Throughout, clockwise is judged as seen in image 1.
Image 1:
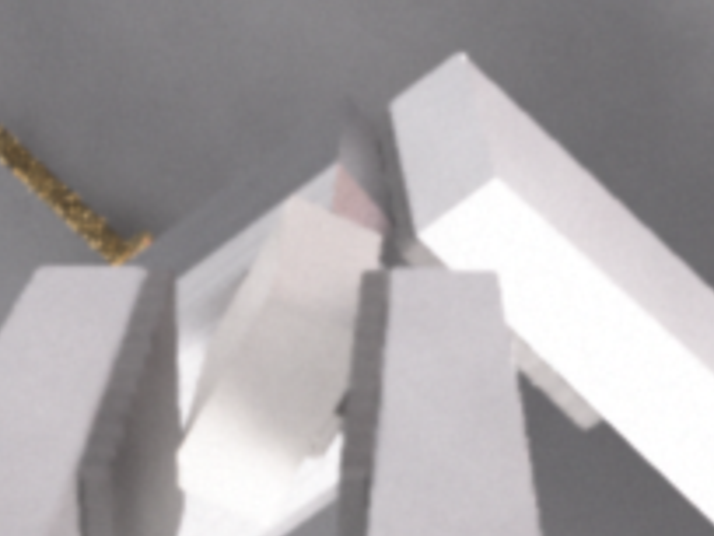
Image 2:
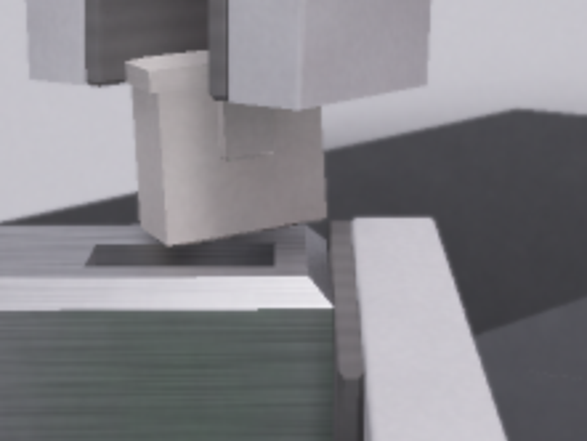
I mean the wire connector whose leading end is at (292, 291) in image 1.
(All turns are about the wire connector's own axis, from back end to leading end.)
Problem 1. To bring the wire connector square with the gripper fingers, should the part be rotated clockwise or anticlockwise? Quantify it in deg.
27 degrees anticlockwise
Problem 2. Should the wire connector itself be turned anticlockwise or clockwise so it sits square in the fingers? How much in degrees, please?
27 degrees anticlockwise
